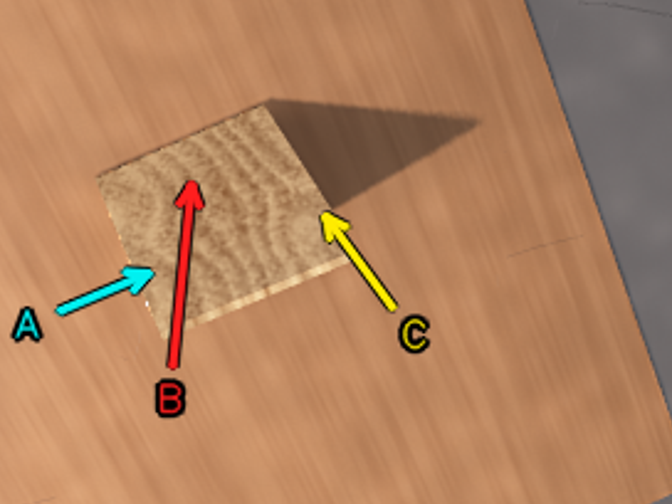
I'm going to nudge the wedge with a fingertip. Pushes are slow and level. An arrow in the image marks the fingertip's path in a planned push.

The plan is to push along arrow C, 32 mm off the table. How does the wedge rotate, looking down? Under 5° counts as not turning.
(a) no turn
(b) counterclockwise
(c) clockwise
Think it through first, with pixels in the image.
The push goes from (392, 307) to (326, 216).
In the image, it goes mostly up.
The center of mass is at (218, 229). Projected to the push's height, it's at (227, 237).
The push's line passes right of the center of mass.
Pushing up, right of the center of mass, turns it counterclockwise.
Answer: b
